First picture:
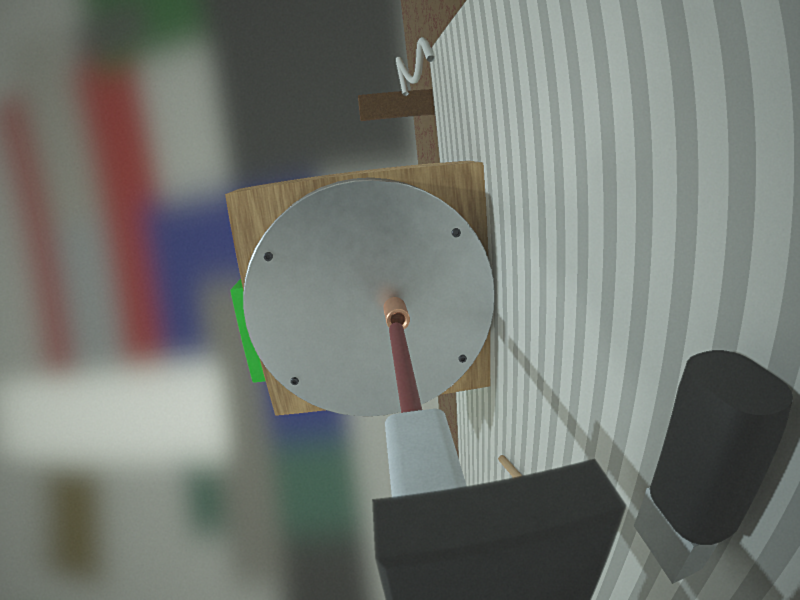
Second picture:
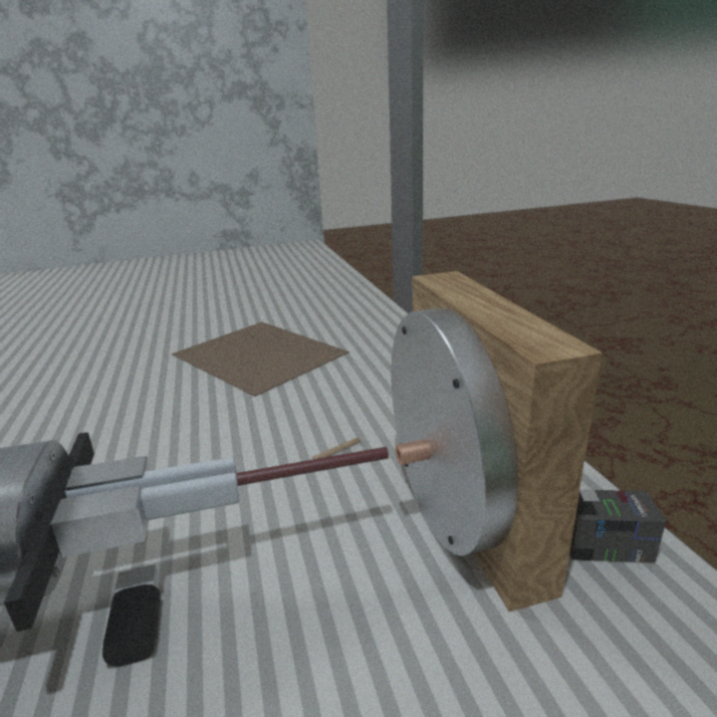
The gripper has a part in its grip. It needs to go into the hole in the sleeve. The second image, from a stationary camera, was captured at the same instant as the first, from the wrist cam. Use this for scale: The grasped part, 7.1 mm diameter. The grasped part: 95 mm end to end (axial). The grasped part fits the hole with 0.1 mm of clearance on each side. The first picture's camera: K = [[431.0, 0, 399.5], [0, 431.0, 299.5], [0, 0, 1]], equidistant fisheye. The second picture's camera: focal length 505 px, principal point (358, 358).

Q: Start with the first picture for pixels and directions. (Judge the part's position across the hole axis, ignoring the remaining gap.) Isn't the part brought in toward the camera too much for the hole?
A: No

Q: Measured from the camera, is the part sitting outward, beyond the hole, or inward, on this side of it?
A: Outward

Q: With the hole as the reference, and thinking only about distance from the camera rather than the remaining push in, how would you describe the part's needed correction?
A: Closer to the camera

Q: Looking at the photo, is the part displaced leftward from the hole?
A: Yes

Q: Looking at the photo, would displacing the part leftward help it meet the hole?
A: No
